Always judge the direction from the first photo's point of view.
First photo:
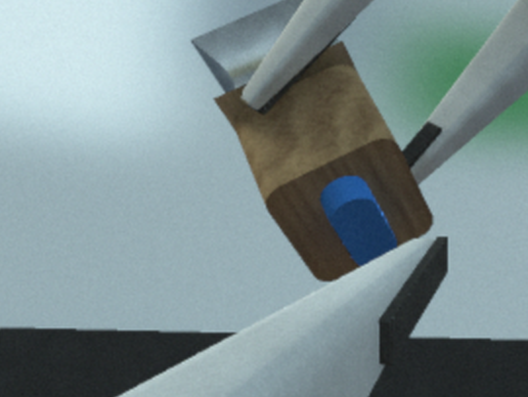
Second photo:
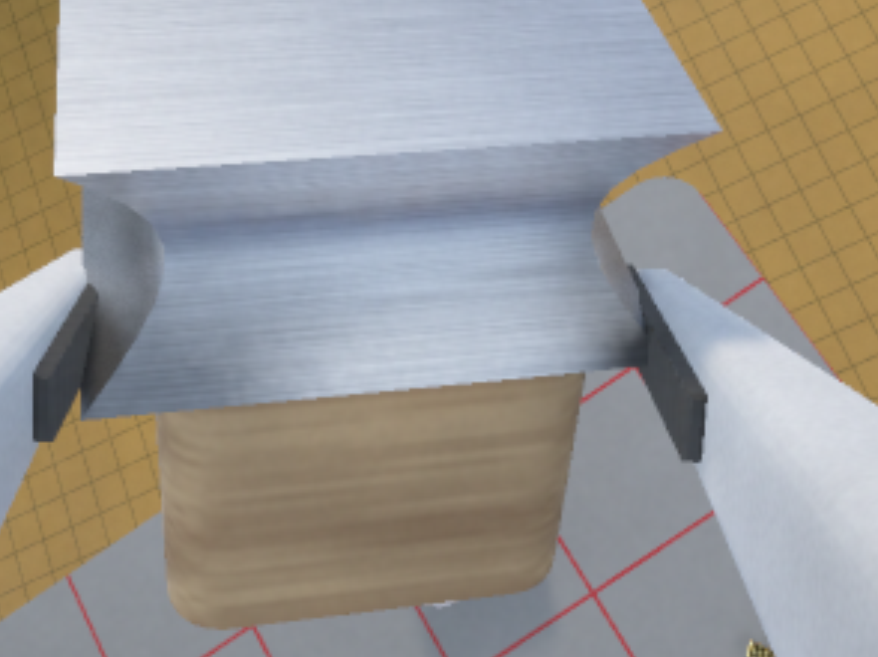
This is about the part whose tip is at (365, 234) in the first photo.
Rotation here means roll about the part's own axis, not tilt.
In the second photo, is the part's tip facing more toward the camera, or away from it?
away
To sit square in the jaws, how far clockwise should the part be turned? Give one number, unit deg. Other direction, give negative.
-10
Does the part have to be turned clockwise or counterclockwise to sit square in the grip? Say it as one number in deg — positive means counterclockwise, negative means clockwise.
10
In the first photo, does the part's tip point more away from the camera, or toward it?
toward
